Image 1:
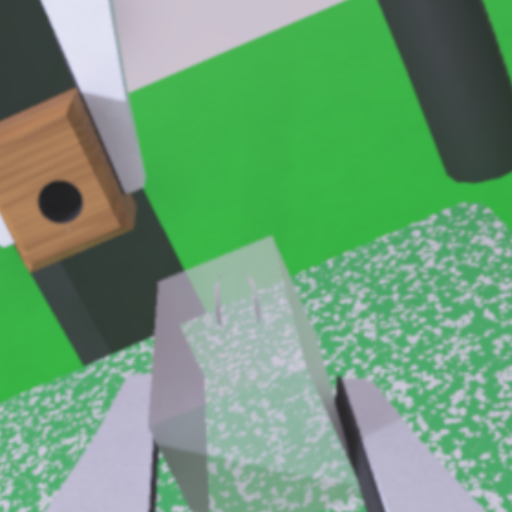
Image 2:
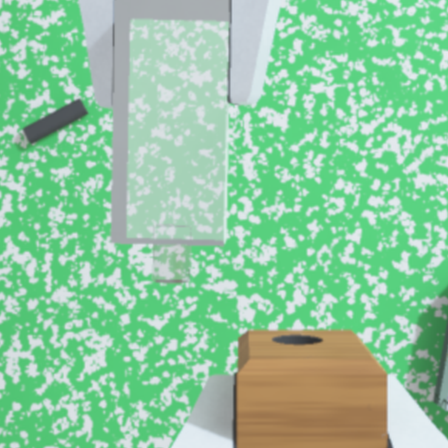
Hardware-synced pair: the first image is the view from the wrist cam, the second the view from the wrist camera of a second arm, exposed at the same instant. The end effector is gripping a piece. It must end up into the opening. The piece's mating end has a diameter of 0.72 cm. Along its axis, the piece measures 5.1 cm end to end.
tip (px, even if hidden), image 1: [234, 289]
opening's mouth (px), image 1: [60, 202]
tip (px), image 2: [171, 281]
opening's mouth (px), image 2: [297, 339]
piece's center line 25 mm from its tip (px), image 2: [173, 149]
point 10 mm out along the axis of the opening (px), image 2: [297, 276]
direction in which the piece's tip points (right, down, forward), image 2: [-0.02, 1.00, 0.04]
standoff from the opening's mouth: 6.1 mm
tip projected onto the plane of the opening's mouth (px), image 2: [171, 313]
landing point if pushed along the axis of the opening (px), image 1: [232, 276]
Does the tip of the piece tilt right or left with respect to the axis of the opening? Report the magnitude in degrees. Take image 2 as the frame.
1° left
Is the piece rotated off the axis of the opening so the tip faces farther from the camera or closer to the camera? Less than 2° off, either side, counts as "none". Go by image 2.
none
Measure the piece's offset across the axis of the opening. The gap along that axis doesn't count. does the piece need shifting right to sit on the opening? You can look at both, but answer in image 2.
yes
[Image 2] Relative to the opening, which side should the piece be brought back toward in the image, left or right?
Right
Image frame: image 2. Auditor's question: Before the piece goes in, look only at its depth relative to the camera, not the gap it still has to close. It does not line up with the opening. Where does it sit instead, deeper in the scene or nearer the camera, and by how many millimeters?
Deeper in the scene, 25.6 mm
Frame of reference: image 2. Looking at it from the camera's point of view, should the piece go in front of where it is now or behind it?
front
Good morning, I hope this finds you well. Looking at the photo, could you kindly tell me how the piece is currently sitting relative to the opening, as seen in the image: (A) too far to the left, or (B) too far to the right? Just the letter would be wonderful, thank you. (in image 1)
B
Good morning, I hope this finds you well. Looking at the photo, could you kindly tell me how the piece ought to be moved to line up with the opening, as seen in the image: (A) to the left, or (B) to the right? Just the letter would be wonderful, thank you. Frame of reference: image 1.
A
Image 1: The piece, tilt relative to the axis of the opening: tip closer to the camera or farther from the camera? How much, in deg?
1° closer
